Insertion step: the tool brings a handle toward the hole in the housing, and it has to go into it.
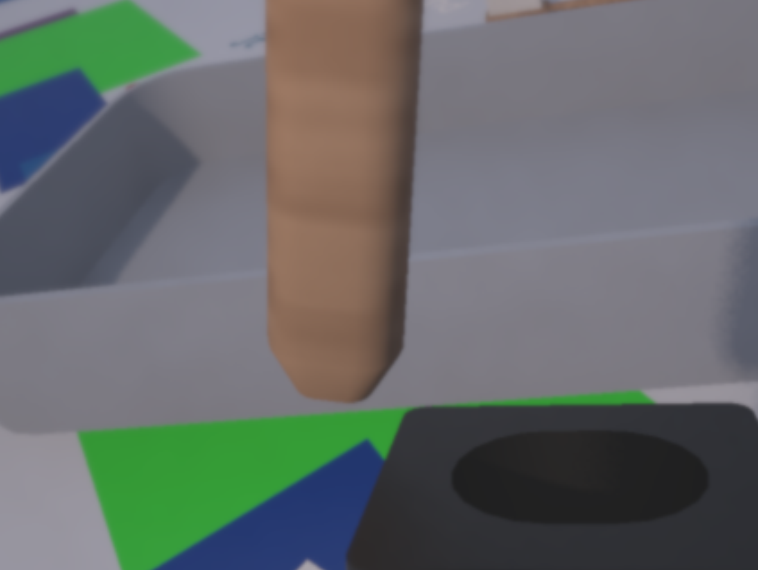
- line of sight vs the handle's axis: 50°

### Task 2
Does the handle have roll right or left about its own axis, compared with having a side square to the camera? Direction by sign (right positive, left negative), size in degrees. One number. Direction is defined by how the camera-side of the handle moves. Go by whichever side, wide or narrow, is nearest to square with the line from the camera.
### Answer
-12
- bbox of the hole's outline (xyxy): [451, 430, 708, 523]

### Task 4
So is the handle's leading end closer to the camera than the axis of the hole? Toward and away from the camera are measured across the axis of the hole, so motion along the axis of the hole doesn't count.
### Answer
no

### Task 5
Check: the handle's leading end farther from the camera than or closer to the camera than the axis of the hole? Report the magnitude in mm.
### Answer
9.3 mm farther
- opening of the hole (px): (578, 472)
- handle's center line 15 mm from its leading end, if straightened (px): (323, 183)
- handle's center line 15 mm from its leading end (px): (339, 207)
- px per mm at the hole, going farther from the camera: 7.4

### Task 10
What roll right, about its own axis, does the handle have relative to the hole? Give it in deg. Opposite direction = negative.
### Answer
+1
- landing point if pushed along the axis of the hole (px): (337, 430)

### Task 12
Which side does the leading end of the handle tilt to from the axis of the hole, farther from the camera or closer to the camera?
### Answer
farther

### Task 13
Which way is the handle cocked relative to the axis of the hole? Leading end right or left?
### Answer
left

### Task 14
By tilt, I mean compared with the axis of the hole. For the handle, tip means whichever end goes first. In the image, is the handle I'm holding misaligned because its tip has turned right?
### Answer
No
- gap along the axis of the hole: 3.5 mm
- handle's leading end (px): (335, 383)
